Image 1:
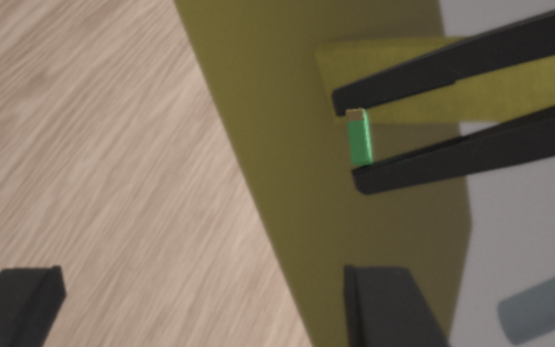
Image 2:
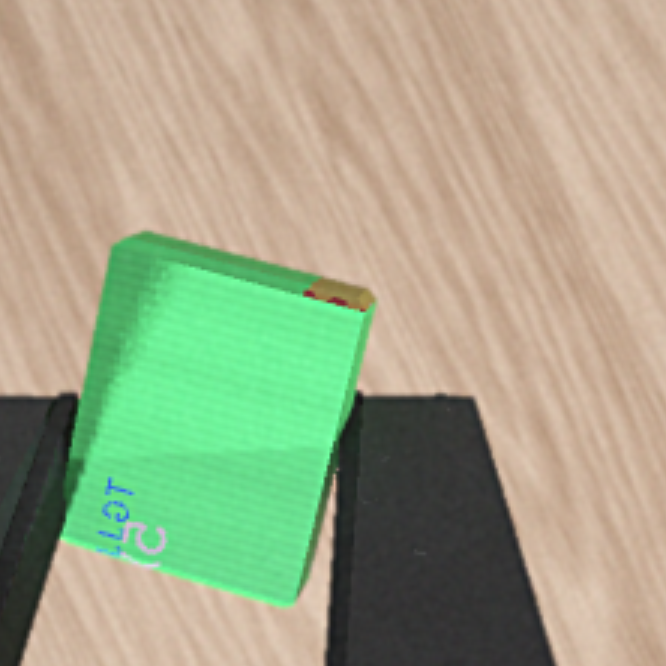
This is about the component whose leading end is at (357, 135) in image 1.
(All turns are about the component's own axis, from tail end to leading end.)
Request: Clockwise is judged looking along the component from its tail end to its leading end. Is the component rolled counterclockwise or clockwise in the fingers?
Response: counterclockwise
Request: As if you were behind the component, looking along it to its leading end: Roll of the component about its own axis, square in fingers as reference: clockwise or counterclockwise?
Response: counterclockwise
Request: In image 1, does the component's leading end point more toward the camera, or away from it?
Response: toward
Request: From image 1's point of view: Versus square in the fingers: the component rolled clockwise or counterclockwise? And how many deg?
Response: clockwise, 7°
